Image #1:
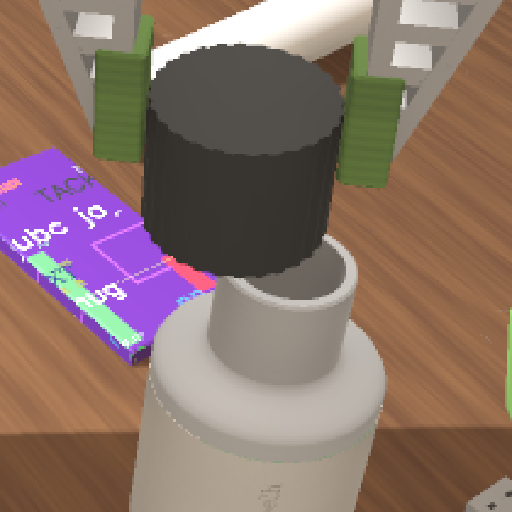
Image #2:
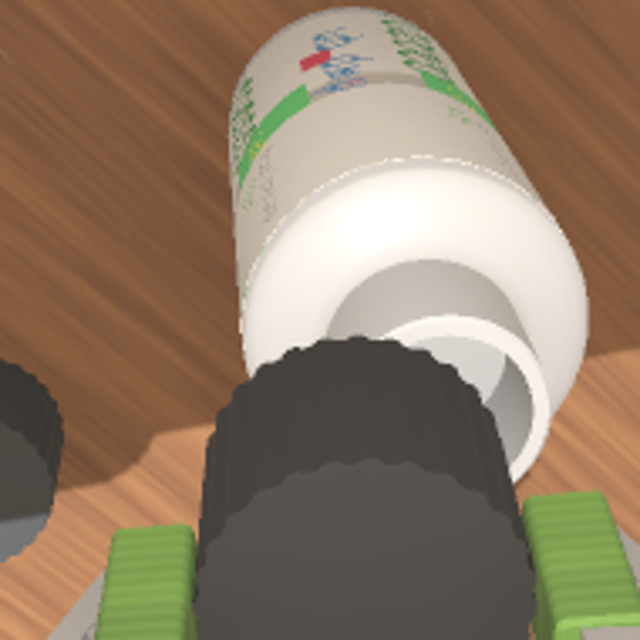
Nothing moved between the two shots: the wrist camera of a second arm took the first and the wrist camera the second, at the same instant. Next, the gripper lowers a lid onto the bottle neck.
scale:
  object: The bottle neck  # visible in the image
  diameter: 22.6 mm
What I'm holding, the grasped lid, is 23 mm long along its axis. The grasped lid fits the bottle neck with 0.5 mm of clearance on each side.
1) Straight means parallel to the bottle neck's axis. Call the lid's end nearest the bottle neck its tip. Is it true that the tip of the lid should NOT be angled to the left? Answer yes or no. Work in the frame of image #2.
no

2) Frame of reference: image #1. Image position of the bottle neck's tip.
[289, 262]

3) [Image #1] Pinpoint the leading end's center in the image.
[233, 217]

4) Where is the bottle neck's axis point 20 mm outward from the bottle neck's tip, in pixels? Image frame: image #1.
[310, 162]

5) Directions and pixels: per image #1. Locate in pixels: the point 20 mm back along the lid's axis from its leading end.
[244, 114]

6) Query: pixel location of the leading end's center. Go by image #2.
[353, 470]

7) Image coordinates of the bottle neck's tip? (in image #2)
[444, 418]

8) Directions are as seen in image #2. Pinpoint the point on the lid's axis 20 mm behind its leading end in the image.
[363, 587]

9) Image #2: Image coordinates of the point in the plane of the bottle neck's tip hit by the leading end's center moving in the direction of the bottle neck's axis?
[346, 434]

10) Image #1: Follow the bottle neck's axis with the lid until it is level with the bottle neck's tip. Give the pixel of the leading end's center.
[227, 255]
